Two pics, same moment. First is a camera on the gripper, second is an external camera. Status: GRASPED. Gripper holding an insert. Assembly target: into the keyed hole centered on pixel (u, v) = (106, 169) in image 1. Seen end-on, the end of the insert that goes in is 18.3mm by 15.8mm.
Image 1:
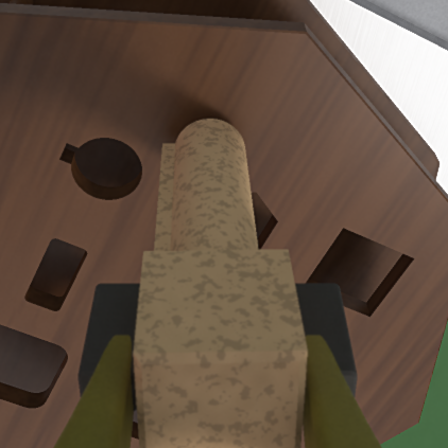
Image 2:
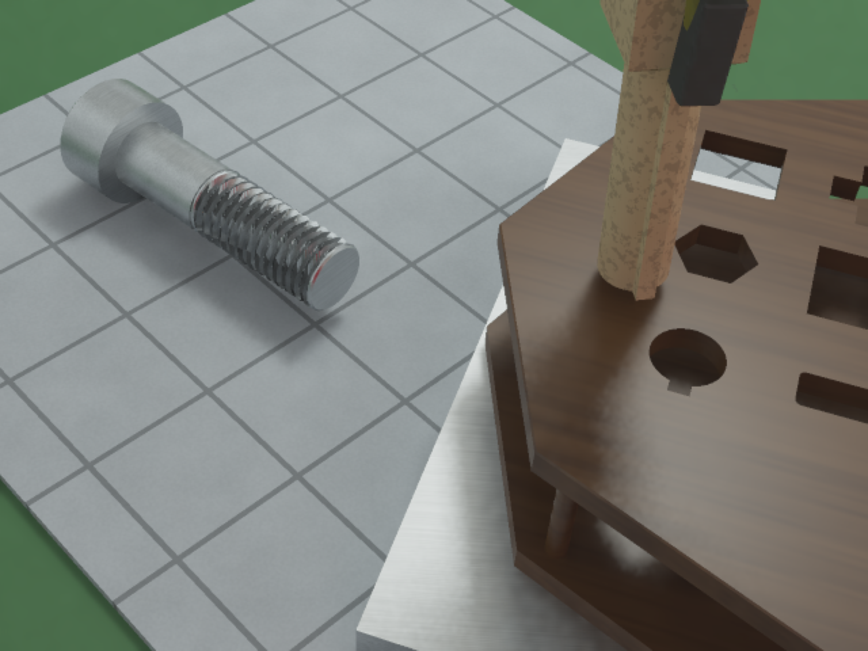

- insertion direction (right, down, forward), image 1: [-0.01, -0.54, 0.84]
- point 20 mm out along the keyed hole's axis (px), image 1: (96, 215)
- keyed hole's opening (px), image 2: (687, 356)
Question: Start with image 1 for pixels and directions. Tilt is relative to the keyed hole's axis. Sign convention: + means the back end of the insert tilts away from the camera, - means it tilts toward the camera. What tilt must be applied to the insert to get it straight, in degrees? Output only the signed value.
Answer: +2.7
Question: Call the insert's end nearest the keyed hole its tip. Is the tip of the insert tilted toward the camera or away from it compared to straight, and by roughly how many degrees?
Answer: Away from the camera, 2.7°
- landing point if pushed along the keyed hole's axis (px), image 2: (630, 279)
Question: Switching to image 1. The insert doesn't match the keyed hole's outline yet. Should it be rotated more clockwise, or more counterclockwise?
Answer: It should be rotated more clockwise.
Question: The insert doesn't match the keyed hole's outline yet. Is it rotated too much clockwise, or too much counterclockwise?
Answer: It's rotated too much counterclockwise.
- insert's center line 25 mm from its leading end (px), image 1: (211, 202)
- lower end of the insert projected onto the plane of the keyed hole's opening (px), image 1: (209, 143)
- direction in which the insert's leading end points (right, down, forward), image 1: [-0.03, -0.50, 0.86]
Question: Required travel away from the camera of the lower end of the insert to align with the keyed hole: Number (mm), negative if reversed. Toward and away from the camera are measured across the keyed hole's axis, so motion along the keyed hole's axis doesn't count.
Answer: 9.8
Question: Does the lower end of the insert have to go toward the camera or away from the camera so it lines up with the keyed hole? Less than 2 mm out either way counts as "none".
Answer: away
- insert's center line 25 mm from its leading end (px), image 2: (647, 181)
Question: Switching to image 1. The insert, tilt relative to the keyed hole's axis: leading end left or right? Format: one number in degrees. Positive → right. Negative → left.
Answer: -0.6
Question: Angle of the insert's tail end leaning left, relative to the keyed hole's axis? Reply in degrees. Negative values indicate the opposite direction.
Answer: -0.6
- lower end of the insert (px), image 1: (209, 149)
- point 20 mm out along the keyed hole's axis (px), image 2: (708, 289)
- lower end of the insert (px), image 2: (632, 269)
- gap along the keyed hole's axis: 3.0 mm
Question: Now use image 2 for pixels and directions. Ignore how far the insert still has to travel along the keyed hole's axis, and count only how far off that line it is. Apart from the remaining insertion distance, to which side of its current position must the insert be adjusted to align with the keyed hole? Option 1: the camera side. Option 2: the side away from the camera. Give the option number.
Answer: 1
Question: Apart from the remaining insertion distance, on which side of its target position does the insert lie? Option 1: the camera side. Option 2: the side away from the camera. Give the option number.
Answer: 2
